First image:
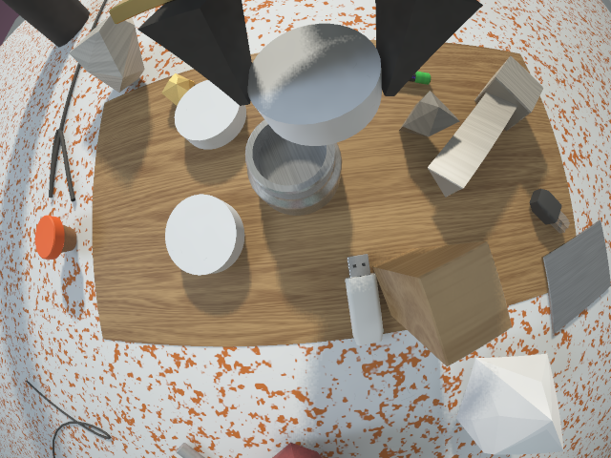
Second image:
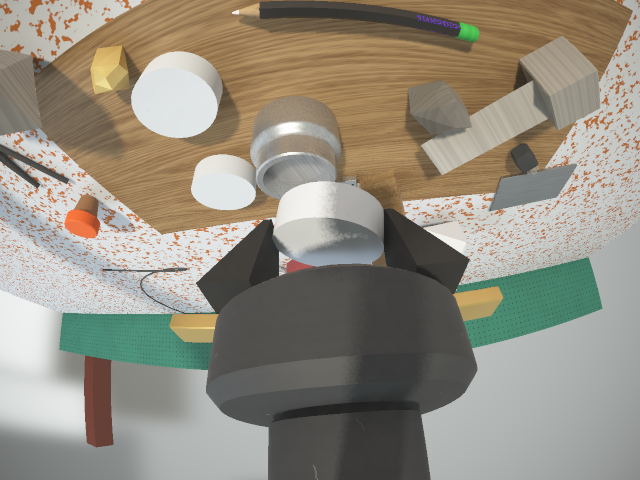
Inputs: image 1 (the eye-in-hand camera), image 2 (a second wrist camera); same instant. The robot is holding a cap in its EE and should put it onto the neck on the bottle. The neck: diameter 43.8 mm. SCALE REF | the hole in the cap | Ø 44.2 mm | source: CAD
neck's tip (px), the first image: x=288, y=149
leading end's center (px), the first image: x=320, y=92
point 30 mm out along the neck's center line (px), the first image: x=278, y=120
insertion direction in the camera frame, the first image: [0.08, 0.09, 0.99]
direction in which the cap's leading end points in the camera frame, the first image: [0.25, 0.14, 0.96]
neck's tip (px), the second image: x=296, y=180
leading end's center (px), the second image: x=331, y=214
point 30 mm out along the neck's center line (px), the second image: x=298, y=230
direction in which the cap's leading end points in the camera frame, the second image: [0.11, -0.88, 0.45]
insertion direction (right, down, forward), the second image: [-0.07, -0.91, 0.42]
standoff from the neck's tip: 29.4 mm
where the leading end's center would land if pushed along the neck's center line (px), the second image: x=326, y=163
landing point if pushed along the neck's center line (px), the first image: x=322, y=125

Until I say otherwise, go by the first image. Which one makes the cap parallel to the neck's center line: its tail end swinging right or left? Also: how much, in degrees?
right, 9°

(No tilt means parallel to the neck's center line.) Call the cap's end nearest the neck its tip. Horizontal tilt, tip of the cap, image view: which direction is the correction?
Left

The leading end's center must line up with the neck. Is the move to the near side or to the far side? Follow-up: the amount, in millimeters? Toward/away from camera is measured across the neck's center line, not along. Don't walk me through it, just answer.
near side, 9.4 mm

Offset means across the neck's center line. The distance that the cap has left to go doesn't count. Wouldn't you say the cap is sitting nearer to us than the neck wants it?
No

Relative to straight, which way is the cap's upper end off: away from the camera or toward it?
Its upper end is off away from the camera.

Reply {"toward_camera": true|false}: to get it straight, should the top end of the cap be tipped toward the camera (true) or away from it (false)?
{"toward_camera": true}
